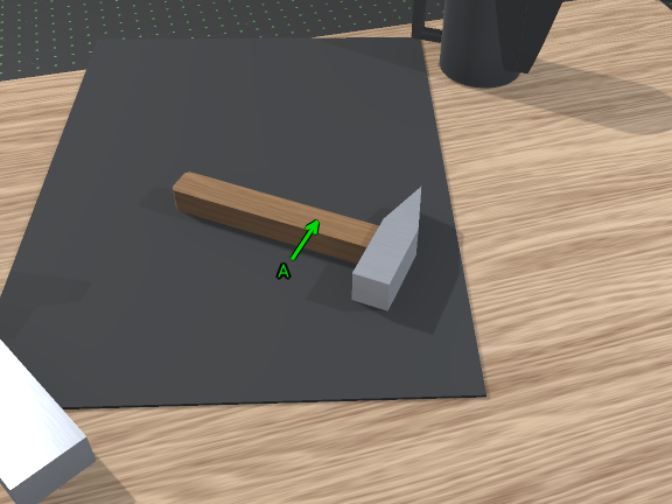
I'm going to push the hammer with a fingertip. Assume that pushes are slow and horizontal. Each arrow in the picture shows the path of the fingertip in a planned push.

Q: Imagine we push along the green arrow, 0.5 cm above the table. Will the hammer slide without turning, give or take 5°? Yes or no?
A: No
